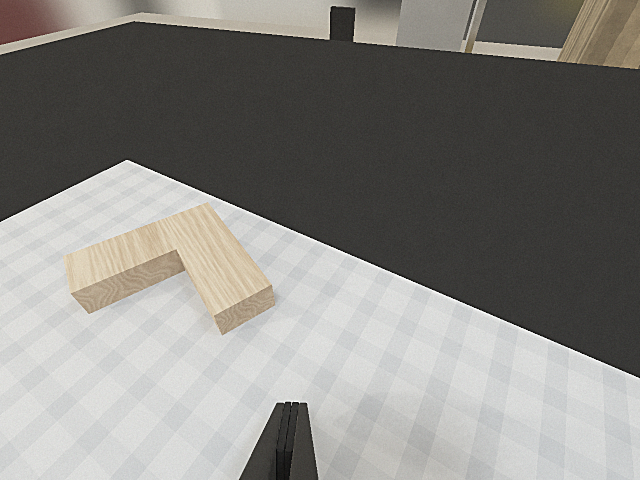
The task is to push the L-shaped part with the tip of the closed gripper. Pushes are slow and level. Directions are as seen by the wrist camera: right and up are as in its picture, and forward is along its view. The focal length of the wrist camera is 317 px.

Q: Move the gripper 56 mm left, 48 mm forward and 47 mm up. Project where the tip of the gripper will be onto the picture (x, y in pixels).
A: (193, 273)

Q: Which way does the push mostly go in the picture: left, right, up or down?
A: up

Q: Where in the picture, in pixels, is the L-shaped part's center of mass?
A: (181, 261)

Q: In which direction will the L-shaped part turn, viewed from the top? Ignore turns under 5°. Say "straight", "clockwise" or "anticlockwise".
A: straight

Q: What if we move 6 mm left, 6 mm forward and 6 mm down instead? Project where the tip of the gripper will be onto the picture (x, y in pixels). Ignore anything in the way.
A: (276, 422)

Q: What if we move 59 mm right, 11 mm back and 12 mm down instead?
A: (466, 470)
